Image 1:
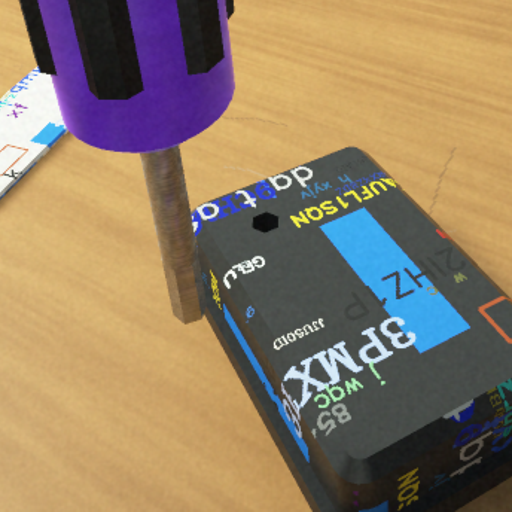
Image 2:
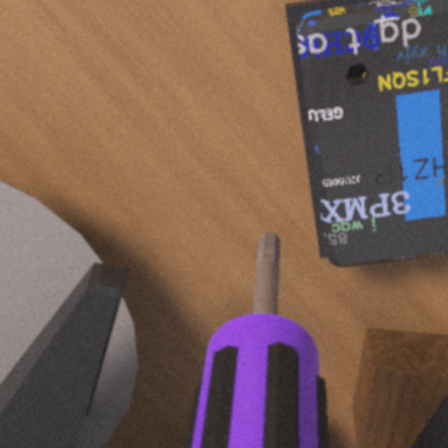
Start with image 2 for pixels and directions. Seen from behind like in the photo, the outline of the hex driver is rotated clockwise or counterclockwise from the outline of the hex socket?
clockwise
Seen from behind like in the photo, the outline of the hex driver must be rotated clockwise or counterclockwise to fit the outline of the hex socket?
counterclockwise
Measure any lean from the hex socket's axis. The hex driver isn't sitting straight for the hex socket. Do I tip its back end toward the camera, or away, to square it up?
Toward
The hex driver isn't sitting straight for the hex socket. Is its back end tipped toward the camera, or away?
Away
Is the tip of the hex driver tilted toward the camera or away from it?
toward
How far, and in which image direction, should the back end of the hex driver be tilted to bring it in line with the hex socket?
2.1° to the right
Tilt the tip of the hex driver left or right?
Left
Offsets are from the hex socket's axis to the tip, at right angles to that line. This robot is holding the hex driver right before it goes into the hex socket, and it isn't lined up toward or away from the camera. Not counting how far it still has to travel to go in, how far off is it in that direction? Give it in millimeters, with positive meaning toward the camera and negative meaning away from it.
-25.2 mm
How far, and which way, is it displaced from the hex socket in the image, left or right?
20.8 mm left
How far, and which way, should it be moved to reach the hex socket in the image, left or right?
20.8 mm right
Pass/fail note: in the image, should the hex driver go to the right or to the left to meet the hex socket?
To the right
